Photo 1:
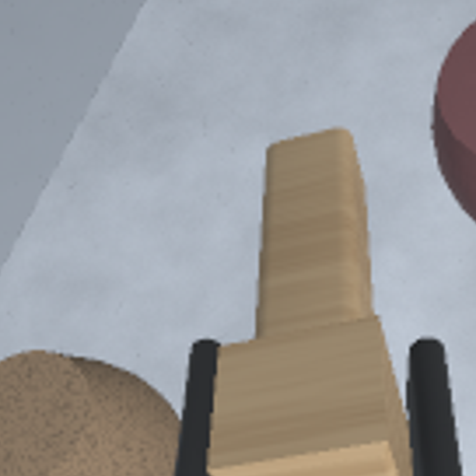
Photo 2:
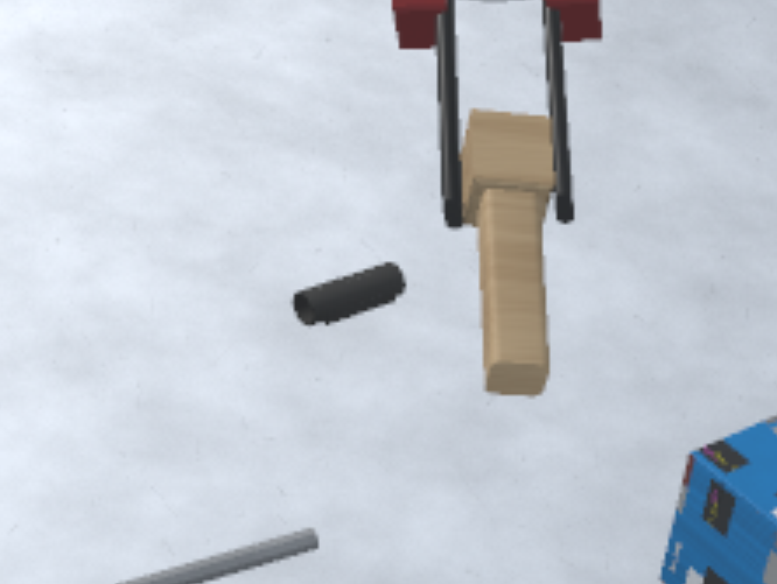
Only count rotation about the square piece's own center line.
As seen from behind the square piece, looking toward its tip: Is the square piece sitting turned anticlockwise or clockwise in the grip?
anticlockwise
